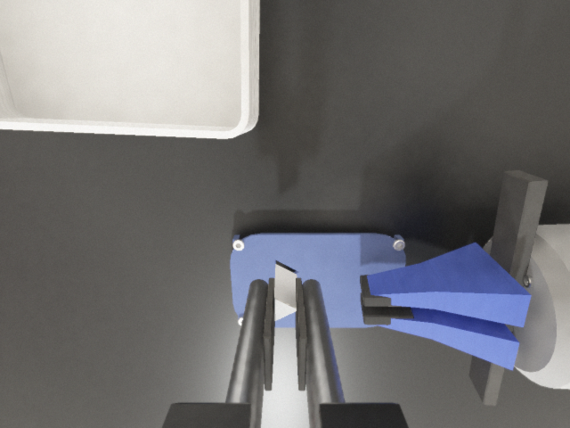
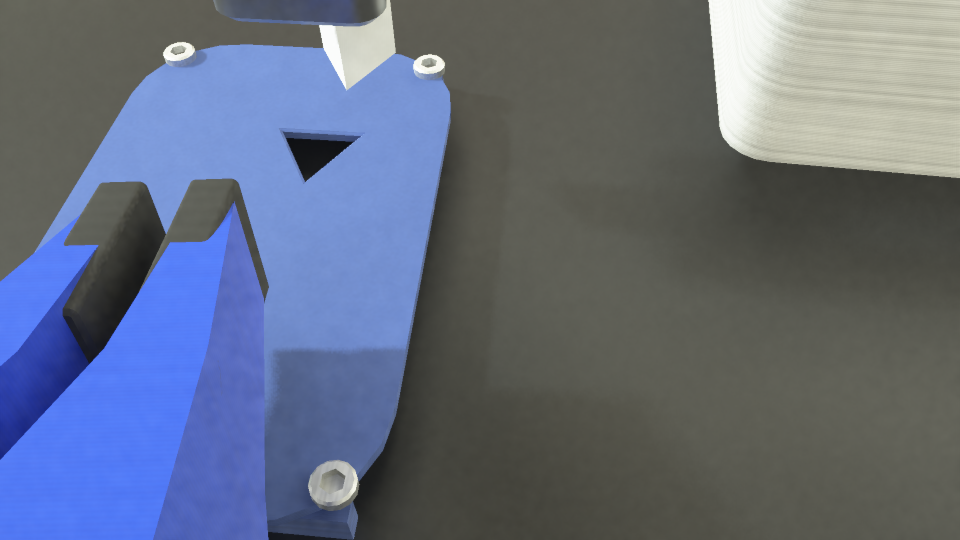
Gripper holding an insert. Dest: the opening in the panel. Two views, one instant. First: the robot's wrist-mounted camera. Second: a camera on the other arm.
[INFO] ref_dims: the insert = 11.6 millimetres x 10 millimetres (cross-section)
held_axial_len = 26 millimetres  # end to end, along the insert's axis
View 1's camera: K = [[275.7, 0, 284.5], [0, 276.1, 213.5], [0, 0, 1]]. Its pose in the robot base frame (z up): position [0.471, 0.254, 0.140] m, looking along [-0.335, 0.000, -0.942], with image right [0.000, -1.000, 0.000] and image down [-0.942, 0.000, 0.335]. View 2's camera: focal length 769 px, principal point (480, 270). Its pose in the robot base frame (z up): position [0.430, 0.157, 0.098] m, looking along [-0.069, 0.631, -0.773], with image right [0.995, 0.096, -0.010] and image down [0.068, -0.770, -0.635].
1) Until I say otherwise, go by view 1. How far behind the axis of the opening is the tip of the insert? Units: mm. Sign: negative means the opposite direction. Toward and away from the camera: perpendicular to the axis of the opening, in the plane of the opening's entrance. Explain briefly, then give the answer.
View 1: tip at (282, 274), opening at (283, 271)
View 2: tip at (355, 65), opening at (316, 147)
Let g be the gap along the axis, d the offset away from view 1's camera, and s the offset to the right in view 1
s ≈ -0.3 mm
In view 1 it looks 1.0 mm out along the axis: 0.52 g + 0.85 d = 1.0
In view 2 it looks 11.1 mm out along the axis: 0.76 g + 0.25 d - 0.6 s = 11.1
Solving: g = 17.5 mm, d = -9.5 mm
=> -9.5
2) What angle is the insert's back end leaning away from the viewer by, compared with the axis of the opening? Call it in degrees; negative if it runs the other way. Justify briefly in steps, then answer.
If it were straight, the insert would be seen about 32° from end-on
It's seen about 32° from end-on
Its back end leans 32 - 32 = 0°
=> 0
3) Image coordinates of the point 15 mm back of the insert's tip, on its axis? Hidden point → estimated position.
(282, 292)
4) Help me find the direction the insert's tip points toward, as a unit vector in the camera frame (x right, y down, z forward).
[-0.01, -0.33, 0.94]
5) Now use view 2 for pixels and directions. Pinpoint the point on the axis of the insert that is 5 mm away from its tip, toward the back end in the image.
(351, 38)
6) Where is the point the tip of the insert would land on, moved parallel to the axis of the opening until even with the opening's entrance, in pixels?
(369, 149)
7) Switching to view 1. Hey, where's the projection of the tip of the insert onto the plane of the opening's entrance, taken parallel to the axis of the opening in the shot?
(282, 256)
